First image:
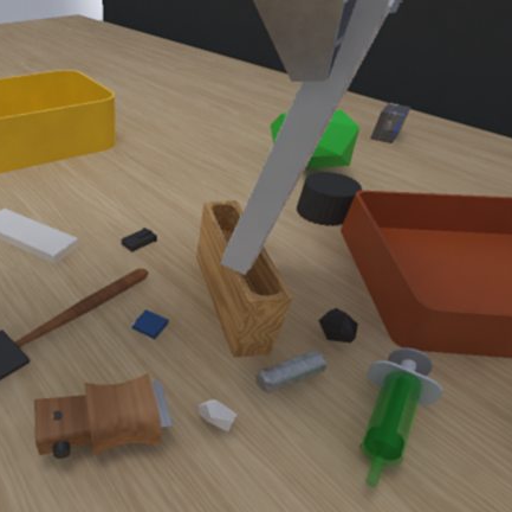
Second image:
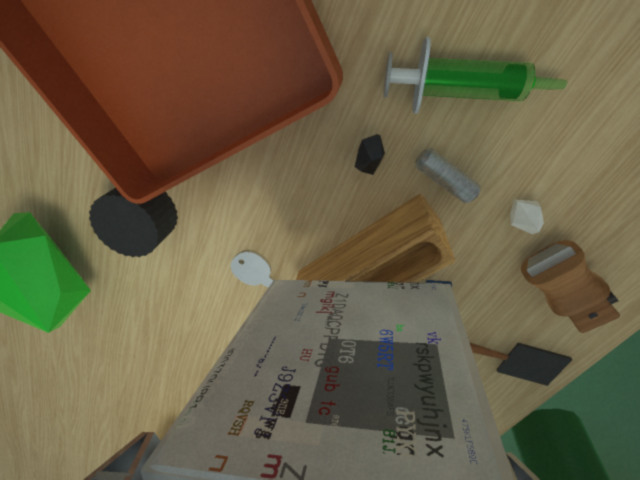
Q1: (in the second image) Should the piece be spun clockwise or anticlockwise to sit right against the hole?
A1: anticlockwise

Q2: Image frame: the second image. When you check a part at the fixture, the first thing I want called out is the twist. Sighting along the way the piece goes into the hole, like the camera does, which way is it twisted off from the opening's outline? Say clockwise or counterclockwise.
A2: clockwise

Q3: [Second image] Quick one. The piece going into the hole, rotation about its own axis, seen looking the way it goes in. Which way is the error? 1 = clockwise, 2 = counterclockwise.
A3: 1

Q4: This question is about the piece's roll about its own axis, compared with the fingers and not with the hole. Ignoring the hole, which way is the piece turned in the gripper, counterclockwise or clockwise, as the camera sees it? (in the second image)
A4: It's turned counterclockwise in the gripper.

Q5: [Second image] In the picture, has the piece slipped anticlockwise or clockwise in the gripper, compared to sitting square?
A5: anticlockwise

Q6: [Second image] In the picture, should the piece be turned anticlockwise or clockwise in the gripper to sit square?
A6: clockwise

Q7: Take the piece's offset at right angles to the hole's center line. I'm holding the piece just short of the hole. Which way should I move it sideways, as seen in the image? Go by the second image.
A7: Right.

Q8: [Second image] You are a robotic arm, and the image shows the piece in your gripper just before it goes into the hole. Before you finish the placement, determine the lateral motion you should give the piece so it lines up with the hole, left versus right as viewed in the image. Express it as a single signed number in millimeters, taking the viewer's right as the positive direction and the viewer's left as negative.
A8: +3 mm

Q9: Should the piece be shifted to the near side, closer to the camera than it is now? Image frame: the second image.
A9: No

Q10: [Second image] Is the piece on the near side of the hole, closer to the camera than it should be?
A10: Yes

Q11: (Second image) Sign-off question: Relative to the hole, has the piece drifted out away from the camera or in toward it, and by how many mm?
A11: In toward the camera, 5 mm

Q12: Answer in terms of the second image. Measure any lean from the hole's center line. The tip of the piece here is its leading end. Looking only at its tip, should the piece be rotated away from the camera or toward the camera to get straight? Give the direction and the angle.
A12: Toward the camera, 10.4°

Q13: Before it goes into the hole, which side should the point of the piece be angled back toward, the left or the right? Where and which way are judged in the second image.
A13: It should be angled back toward the left.

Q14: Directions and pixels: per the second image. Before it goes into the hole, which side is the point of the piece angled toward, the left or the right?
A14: It's angled toward the right.

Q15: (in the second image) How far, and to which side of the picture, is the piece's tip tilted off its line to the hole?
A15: 3.9° to the right
